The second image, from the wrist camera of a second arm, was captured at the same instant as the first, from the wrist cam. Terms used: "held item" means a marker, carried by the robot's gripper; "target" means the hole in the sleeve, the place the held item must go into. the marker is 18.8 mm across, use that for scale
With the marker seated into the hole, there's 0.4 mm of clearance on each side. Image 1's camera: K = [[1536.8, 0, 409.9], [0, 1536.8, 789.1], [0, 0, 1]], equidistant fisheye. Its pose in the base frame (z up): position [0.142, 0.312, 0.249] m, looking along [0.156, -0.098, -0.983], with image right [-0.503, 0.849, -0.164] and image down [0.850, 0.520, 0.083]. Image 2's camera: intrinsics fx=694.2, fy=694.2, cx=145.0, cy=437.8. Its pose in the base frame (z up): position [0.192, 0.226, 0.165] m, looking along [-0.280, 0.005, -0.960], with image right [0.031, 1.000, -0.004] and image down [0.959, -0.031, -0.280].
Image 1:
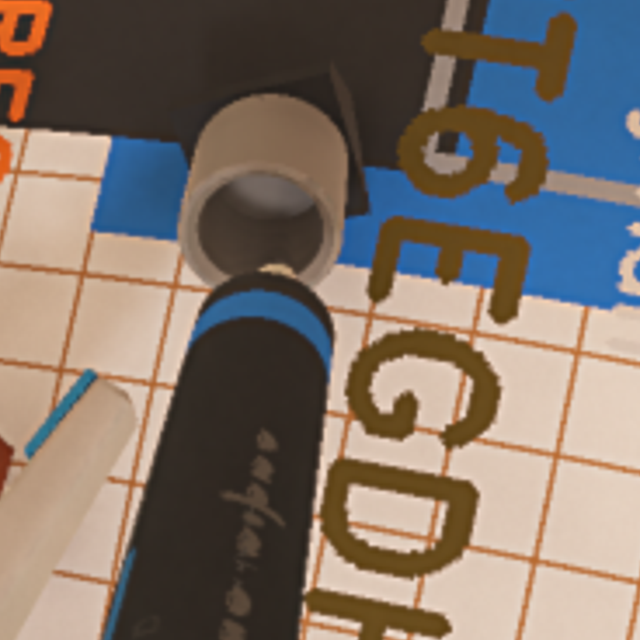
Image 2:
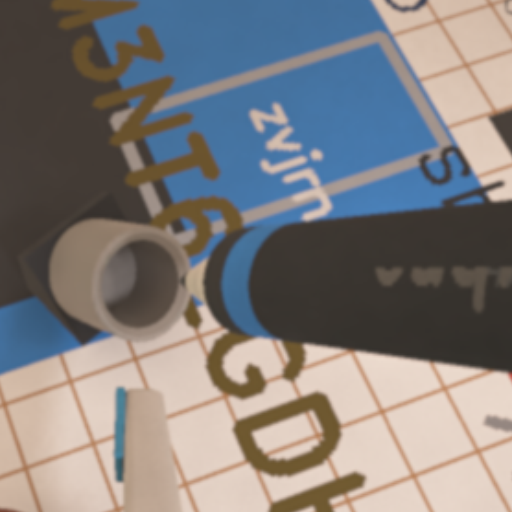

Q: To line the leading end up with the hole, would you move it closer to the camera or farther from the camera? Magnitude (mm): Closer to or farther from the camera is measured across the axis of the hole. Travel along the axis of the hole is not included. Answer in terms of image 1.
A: 2 mm farther
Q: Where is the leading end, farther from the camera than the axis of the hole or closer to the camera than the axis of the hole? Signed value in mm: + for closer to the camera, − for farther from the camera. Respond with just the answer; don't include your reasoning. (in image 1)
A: 2
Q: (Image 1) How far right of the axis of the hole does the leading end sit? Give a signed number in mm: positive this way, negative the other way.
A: 4
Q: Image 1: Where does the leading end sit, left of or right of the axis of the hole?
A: Right
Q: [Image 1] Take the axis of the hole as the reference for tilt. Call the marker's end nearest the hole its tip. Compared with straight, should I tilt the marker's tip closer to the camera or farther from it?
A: Closer to the camera.
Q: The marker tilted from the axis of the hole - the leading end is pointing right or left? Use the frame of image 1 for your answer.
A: Right
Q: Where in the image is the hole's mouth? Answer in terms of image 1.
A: x=259, y=235
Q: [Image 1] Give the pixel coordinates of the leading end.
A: x=280, y=265
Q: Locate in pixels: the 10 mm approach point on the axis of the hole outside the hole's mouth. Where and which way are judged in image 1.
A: x=254, y=268
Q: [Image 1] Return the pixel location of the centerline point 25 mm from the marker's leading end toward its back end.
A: x=264, y=337
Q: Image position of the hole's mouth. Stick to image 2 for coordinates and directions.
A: x=144, y=285
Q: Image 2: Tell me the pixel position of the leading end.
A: x=183, y=281
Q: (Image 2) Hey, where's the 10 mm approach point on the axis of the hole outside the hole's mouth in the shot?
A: x=167, y=292
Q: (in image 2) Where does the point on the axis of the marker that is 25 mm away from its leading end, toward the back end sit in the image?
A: x=249, y=282
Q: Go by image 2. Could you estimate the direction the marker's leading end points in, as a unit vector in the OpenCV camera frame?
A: [-0.42, -0.21, 0.88]
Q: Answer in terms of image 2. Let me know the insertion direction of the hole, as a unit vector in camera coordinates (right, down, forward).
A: [-0.48, -0.32, 0.82]
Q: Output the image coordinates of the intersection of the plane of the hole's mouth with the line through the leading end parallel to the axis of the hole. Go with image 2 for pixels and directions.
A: x=157, y=274
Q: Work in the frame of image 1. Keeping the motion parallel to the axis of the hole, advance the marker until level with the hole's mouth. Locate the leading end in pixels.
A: x=284, y=228
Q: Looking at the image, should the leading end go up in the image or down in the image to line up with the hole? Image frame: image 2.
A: Down
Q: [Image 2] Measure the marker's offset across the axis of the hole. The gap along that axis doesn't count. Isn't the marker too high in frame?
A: Yes
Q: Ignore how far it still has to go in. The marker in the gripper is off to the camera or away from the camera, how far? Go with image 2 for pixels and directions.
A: Away from the camera, 2 mm.
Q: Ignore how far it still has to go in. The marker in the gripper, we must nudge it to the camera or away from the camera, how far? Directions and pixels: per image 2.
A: To the camera, 2 mm.
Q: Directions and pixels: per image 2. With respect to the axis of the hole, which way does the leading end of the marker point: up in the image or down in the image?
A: Down
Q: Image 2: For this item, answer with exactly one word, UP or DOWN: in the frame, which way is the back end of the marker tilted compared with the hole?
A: UP
